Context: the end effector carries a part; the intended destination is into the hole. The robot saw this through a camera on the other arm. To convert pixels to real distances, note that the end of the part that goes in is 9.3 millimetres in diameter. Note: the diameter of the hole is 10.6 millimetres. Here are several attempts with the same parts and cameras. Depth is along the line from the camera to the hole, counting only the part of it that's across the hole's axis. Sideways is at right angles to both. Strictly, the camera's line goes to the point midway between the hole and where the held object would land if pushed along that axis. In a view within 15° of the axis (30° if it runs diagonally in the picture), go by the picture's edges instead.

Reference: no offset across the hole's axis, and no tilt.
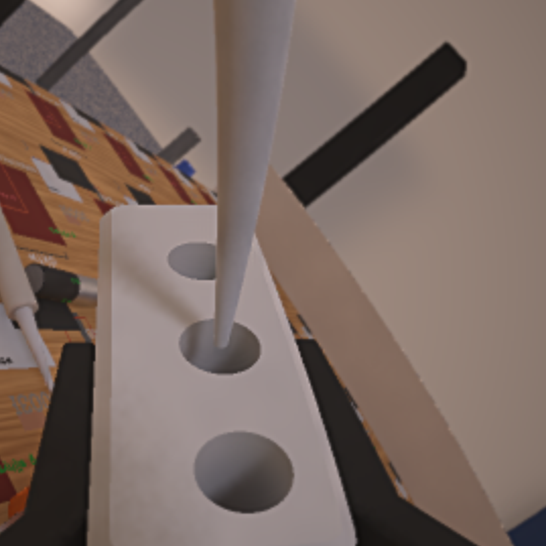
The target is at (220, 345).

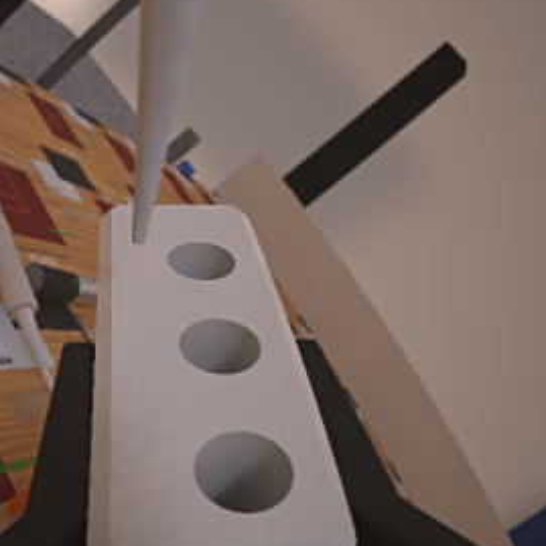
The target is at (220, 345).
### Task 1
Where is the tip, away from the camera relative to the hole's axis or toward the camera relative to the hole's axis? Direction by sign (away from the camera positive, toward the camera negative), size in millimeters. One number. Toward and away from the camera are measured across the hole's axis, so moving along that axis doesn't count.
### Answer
+8
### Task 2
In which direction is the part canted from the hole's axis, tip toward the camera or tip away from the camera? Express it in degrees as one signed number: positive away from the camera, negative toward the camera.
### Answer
+2

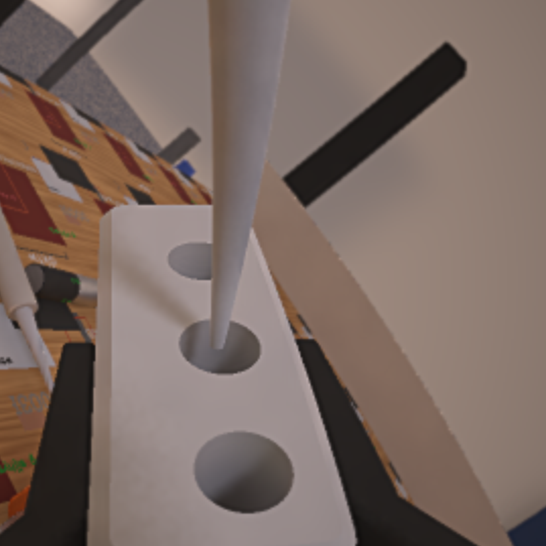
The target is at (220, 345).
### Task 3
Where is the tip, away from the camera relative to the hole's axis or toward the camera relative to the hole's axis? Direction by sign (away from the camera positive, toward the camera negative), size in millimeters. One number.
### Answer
0
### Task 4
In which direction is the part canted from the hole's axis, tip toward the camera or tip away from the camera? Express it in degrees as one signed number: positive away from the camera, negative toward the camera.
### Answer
0

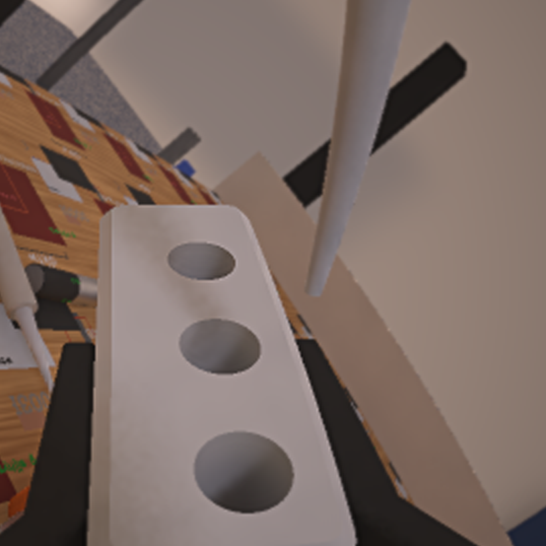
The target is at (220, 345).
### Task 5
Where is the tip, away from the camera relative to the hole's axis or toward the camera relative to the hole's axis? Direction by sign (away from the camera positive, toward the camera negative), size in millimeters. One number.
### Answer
-6
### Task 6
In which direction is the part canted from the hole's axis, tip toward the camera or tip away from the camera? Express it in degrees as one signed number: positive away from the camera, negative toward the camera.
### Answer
-14

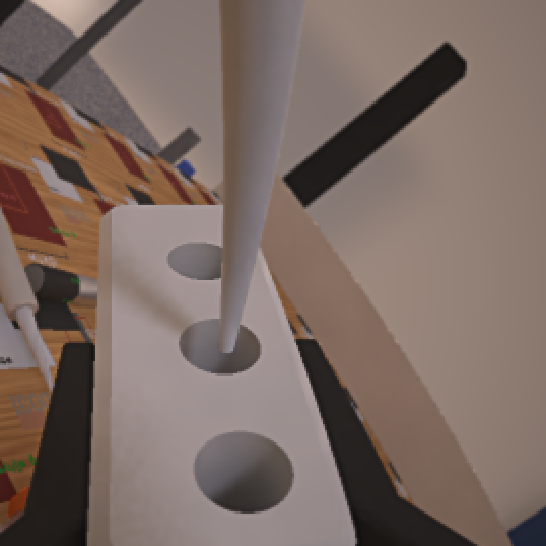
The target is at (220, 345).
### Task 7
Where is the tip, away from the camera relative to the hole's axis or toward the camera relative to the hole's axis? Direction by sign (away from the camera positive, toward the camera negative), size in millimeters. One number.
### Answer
-3
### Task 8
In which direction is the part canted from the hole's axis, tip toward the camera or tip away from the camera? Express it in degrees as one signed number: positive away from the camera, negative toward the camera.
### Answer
+2

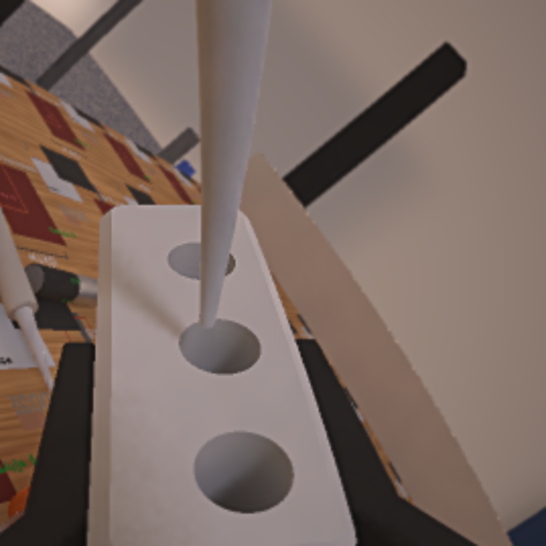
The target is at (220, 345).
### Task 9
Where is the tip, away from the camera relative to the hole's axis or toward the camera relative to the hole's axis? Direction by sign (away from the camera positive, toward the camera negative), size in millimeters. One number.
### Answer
-2
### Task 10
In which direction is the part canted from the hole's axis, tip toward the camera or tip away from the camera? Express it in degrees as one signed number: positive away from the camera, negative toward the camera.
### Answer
-1

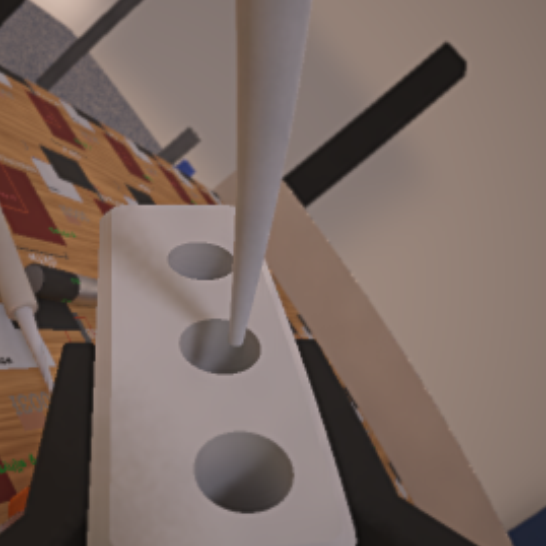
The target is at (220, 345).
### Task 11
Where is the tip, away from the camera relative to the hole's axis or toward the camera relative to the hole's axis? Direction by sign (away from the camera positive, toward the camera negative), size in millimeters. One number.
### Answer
0
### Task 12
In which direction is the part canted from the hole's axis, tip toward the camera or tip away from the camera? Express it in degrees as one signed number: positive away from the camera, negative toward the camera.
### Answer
-5

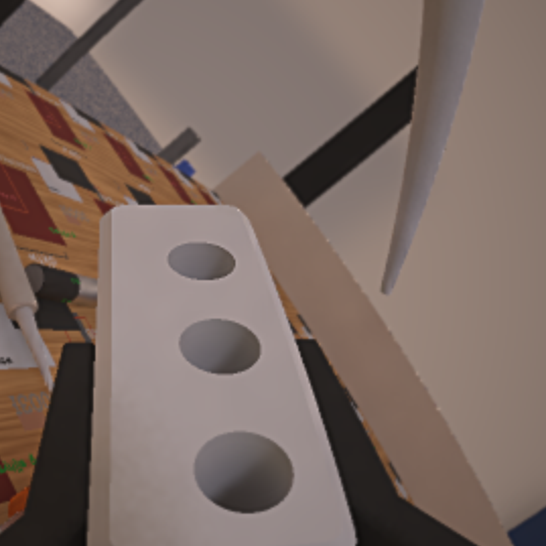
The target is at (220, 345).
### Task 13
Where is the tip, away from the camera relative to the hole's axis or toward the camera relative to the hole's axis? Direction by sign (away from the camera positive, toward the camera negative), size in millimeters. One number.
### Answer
+21
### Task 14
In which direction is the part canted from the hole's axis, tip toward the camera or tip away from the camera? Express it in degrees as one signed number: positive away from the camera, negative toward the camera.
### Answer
-3
